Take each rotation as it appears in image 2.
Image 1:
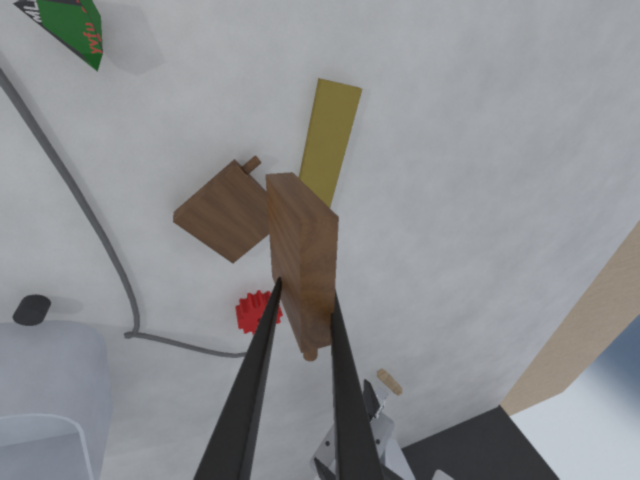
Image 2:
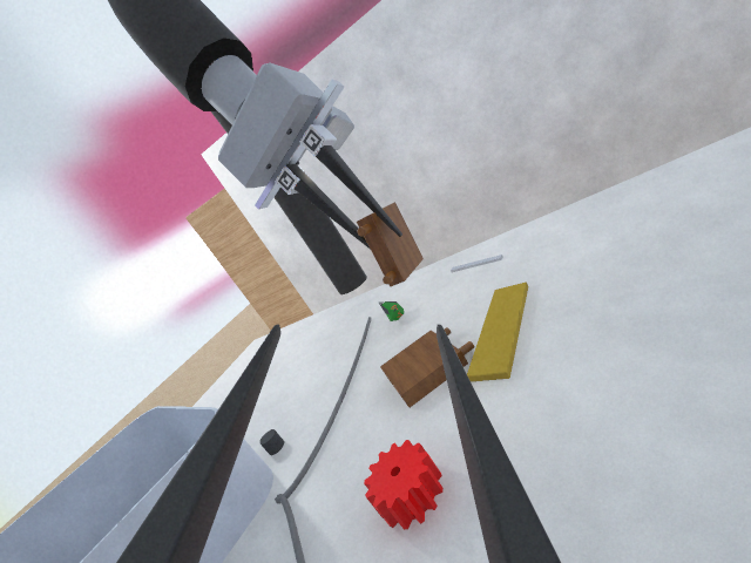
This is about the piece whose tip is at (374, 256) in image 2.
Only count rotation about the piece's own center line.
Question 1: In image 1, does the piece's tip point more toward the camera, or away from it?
away

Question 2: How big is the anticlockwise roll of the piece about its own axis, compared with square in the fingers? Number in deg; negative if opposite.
-20

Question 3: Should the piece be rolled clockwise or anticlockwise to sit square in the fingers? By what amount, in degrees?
anticlockwise, 20 deg
